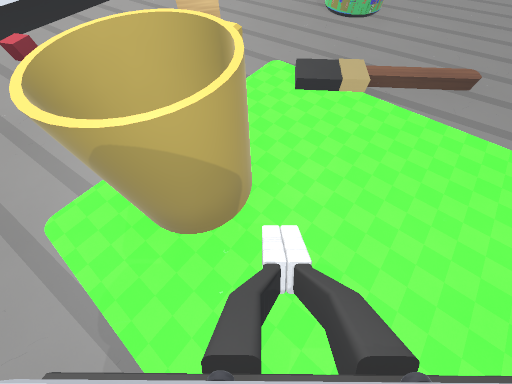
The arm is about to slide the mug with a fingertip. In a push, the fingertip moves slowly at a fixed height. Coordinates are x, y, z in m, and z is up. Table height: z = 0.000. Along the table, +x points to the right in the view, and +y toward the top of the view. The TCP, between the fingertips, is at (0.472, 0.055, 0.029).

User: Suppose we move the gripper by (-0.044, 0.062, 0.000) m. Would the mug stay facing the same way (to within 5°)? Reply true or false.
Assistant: false
